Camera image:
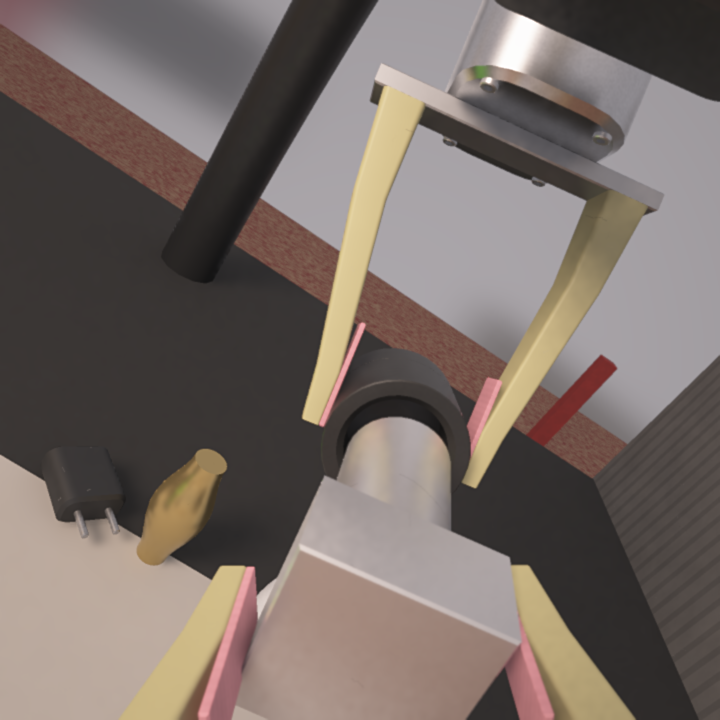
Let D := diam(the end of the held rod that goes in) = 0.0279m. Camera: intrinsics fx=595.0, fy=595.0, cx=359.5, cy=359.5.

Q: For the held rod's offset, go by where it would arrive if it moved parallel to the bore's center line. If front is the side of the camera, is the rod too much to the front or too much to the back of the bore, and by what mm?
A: Too much to the front, 3 mm.
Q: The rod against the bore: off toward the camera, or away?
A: toward the camera
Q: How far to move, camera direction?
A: 3 mm away from the camera.
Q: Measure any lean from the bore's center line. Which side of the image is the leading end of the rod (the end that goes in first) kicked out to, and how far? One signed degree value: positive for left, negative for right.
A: -7°
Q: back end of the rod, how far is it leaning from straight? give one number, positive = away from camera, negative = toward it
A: +4°
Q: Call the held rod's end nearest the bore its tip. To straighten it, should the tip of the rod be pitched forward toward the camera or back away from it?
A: The tip should be pitched back away from the camera.
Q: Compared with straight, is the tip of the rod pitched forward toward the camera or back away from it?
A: The tip is pitched forward toward the camera.
